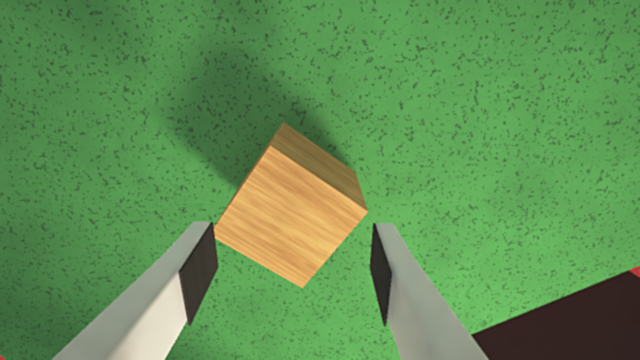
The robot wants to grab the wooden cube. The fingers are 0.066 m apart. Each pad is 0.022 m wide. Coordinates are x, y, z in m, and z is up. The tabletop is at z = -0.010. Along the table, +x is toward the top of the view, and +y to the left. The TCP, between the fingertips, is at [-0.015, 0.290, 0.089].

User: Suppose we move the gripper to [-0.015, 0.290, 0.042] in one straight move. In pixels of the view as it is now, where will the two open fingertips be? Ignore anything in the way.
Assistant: [241, 199] and [358, 199]

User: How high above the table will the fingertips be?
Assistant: 0.052 m

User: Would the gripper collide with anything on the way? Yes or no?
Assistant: Yes

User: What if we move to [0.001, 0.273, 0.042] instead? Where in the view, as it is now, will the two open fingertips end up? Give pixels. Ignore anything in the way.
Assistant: [270, 170] and [391, 171]
